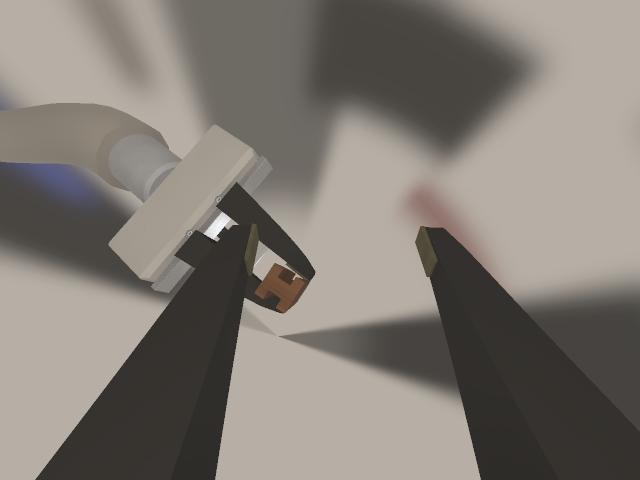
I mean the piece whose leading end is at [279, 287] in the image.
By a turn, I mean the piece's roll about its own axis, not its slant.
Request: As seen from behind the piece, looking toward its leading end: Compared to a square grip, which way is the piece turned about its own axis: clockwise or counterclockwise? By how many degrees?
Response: clockwise, 5 degrees
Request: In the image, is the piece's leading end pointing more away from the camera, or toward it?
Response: toward
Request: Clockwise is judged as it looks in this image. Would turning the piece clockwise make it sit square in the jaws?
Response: yes
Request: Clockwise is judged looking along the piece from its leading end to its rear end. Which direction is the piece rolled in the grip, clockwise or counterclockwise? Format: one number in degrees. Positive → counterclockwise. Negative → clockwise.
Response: 5
